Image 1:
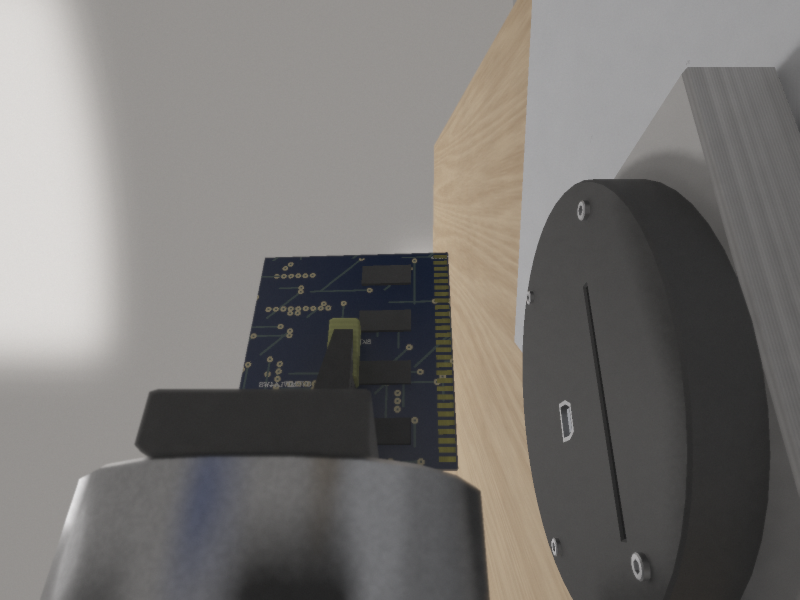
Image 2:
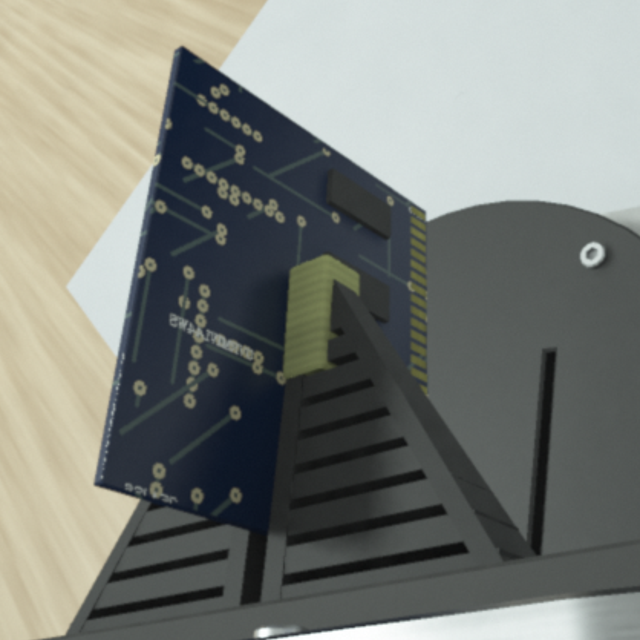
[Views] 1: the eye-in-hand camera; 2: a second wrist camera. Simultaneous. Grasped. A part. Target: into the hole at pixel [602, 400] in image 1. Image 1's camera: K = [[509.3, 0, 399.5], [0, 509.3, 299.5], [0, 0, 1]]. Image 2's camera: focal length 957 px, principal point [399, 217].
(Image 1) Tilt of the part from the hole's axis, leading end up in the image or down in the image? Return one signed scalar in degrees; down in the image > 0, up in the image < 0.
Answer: -1
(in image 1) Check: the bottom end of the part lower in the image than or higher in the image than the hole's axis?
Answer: Higher
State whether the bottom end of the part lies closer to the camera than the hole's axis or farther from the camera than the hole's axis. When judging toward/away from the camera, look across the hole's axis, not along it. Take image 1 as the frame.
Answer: Farther
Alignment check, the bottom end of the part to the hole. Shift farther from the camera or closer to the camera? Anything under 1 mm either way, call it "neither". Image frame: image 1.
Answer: Closer
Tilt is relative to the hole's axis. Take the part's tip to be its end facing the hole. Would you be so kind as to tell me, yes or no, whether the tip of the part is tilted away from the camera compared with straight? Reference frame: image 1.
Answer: No
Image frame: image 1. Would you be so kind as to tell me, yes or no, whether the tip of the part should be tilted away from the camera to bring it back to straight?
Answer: Yes
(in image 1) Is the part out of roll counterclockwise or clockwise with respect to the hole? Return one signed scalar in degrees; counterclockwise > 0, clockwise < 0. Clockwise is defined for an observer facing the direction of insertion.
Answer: 10
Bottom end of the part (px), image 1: [452, 348]
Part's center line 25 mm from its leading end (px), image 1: [349, 350]
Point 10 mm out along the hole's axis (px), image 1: [559, 400]
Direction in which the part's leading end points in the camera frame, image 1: [1.00, -0.02, -0.06]
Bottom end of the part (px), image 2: [424, 376]
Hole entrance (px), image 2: [536, 517]
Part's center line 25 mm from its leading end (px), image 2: [303, 315]
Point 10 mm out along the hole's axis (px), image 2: [504, 502]
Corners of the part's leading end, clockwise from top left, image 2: [419, 219], [427, 216], [430, 572], [420, 574]
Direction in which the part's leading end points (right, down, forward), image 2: [0.65, 0.42, 0.63]
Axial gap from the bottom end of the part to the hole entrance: 34.0 mm
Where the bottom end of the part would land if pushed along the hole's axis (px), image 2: [539, 440]
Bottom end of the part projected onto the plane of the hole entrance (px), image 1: [593, 348]
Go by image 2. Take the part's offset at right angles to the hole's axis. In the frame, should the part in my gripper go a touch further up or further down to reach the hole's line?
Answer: down
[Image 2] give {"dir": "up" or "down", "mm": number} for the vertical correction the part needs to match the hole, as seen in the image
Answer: {"dir": "down", "mm": 11.5}
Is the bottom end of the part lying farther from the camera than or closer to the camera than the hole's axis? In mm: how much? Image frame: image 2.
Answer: 5.6 mm farther
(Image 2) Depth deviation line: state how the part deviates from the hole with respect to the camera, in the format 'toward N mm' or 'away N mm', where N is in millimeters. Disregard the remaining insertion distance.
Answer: away 5.6 mm
